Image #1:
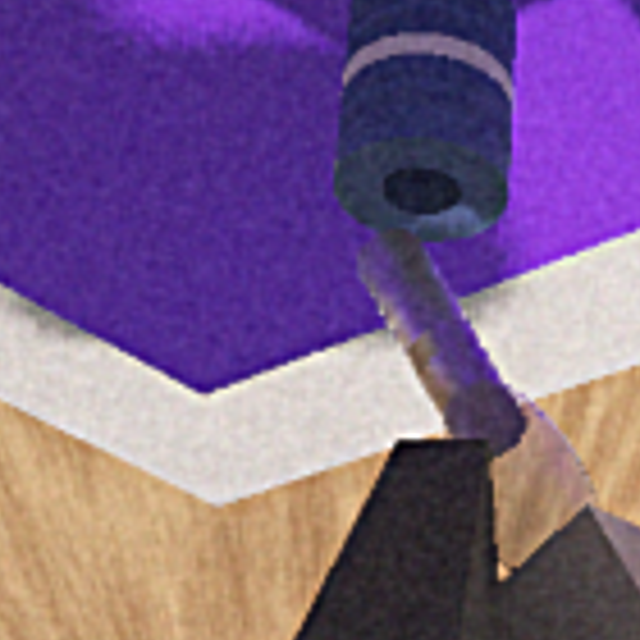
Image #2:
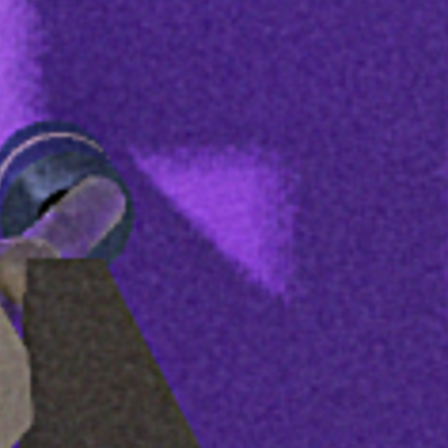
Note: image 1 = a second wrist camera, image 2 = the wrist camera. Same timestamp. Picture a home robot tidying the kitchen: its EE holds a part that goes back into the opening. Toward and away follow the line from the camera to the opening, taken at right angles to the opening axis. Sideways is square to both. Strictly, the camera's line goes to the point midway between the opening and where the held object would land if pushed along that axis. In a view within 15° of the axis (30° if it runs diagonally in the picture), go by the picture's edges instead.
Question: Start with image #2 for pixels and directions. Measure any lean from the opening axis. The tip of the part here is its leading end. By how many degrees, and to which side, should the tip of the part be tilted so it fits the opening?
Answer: 28° to the left
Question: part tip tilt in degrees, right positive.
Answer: 28
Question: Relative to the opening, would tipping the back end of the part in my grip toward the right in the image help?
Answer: Yes
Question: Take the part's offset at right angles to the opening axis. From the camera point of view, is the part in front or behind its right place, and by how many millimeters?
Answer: In front, 1 mm
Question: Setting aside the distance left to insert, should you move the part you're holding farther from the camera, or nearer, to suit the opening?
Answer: Farther
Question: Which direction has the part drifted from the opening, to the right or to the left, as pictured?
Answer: It has drifted to the right.
